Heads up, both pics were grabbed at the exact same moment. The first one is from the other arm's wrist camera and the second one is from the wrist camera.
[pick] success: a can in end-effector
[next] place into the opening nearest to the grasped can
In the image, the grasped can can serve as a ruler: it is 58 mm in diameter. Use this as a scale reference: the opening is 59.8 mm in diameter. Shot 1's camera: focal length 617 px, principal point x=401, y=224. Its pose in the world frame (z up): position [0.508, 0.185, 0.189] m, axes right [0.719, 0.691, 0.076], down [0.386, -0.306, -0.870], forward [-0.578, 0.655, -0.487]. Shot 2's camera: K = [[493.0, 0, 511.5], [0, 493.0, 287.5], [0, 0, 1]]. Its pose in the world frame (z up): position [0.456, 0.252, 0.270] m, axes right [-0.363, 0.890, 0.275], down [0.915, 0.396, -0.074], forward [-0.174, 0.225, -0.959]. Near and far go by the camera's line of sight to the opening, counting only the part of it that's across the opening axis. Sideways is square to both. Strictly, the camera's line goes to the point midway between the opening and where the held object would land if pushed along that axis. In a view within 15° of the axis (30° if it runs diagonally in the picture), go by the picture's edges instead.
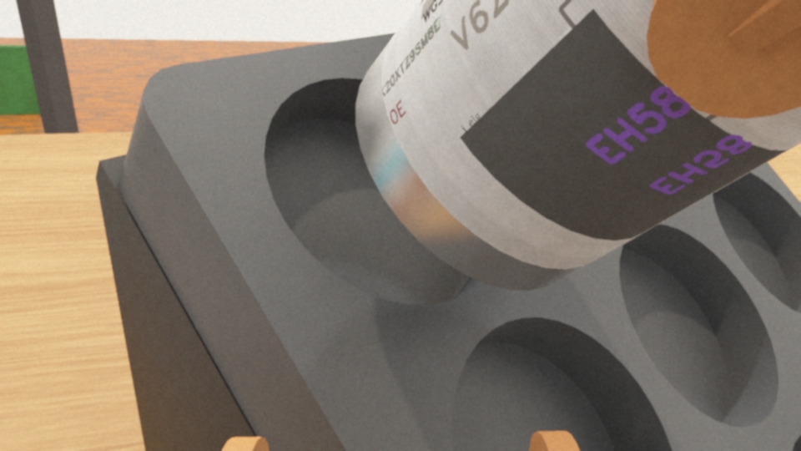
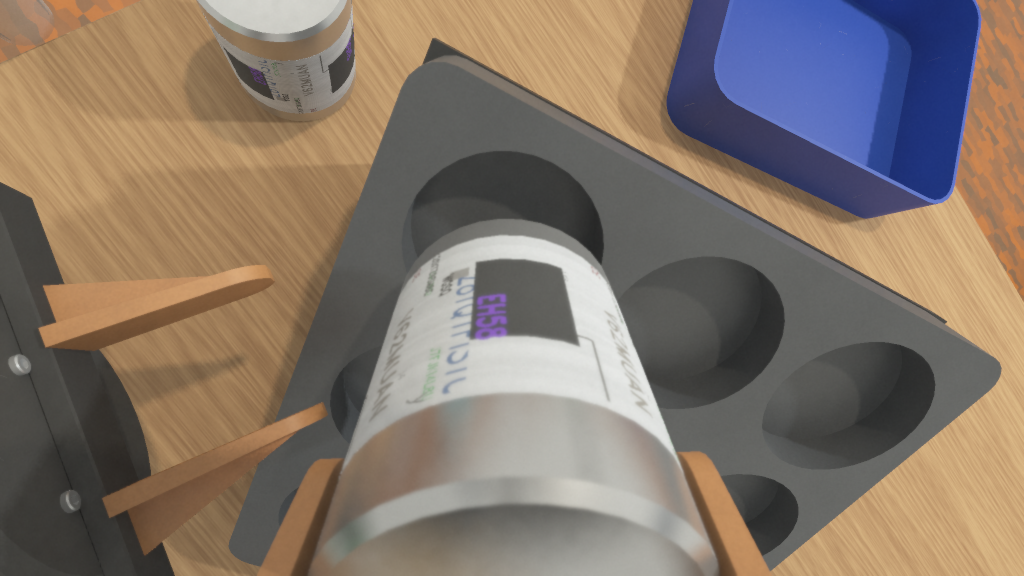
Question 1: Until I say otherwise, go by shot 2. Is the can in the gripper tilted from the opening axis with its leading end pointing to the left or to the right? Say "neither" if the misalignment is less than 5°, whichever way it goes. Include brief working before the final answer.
Leading end at x=506, y=314
50 mm back along its center line: x=510, y=461
If it were straight, that would be at x=507, y=452
The difference has a component of 2.5 px to the right
At about 5.35 px/mm, that's 2.5 / 5.35 = 0.5 mm
Its tail end leans asin(0.5 / 50) = 1° that way, so its leading end points to the left
Final answer: neither
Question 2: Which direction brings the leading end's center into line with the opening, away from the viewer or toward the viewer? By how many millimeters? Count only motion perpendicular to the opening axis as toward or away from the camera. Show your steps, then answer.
Shot 2: leading end at x=506, y=314, opening at x=503, y=252
Shot 1: leading end at x=474, y=164, opening at x=392, y=182
Let g be the gap along the axis, d the offset away from shot 2's camera, and s the offset to the right in shot 2
s ≈ 0.8 mm
In shot 2 it looks 16.8 mm out along the axis: 0.4 g + 0.91 d - 0.01 s = 16.8
In shot 1 it looks 13.9 mm out along the axis: 0.71 g + 0.07 d + 0.7 s = 13.9
Solving: g = 17.7 mm, d = 10.7 mm
Final answer: Toward, 10.7 mm
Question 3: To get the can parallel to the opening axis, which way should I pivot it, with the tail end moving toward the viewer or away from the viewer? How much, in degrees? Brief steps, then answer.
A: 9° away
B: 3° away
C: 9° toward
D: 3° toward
Leading end at x=506, y=314
50 mm back along its center line: x=510, y=461
If it were straight, that would be at x=507, y=452
The difference has a component of 9.0 px away from the viewer
At about 3.86 px/mm, that's 9.0 / 3.86 = 2.3 mm
Its tail end leans asin(2.3 / 50) = 3° that way, so its leading end points toward the viewer
Final answer: D
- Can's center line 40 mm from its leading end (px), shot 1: x=624, y=32
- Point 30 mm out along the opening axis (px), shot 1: x=466, y=97
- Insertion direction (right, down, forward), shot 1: [-0.48, 0.49, 0.73]
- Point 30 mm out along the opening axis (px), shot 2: x=503, y=302
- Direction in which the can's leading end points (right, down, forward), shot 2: [-0.02, -0.51, 0.86]
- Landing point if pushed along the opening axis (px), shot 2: x=506, y=284
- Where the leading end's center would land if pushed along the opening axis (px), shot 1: x=431, y=207
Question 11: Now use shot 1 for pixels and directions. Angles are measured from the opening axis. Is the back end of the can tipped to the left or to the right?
right
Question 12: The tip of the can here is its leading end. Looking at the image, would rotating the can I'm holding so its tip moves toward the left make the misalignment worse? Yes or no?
Yes
